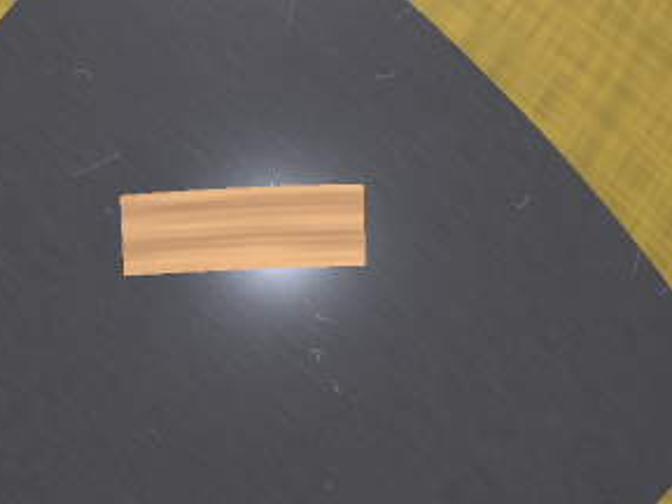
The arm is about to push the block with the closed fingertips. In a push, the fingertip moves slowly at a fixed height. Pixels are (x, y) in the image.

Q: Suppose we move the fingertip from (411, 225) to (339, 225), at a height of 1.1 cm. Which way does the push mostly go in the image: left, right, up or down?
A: left

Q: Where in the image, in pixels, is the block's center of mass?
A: (243, 229)

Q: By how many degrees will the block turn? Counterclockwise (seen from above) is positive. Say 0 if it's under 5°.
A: 0
